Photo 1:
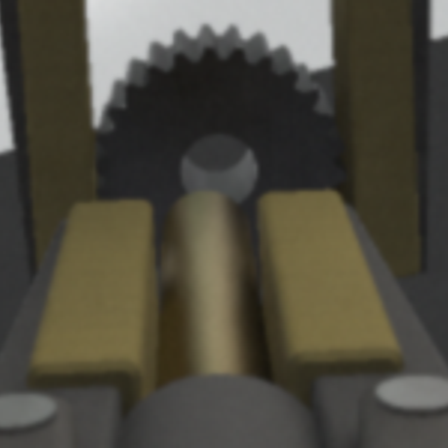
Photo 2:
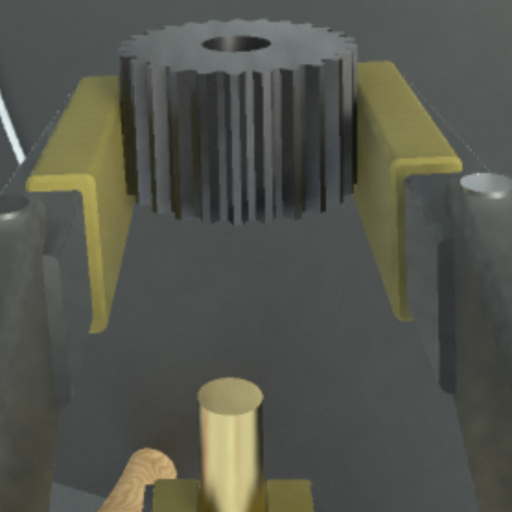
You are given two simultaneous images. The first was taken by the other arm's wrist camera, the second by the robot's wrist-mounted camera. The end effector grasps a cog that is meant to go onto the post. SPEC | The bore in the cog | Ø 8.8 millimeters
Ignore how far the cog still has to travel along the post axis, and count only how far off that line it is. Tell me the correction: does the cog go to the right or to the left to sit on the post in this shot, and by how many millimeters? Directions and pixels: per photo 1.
To the left, 1.8 millimeters
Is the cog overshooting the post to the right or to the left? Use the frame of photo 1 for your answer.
right
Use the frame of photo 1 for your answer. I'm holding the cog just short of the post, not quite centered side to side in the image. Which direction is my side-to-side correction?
Leftward.
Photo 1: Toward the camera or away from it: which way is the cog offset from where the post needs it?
Away
